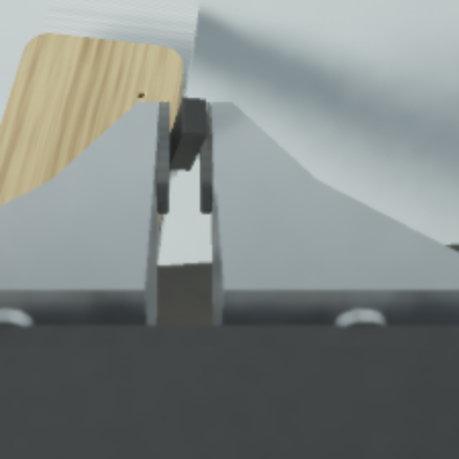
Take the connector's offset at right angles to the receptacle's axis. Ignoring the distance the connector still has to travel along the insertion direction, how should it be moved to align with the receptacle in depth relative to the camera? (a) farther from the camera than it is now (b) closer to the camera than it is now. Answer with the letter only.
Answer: a
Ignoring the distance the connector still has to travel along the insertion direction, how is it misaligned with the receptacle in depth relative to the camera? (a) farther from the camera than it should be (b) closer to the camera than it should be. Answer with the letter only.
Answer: b
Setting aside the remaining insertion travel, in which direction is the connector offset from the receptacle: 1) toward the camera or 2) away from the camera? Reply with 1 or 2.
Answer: 1
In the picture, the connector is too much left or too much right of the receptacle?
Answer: Too much right
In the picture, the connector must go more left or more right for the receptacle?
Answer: More left
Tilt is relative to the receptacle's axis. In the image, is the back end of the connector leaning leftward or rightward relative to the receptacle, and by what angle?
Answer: Rightward, 9°
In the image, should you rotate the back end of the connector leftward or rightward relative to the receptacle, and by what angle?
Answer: Leftward, 9°
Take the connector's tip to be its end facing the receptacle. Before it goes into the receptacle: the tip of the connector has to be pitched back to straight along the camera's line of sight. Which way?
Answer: Toward the lens
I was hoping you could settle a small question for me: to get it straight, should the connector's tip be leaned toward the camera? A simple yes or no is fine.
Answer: Yes
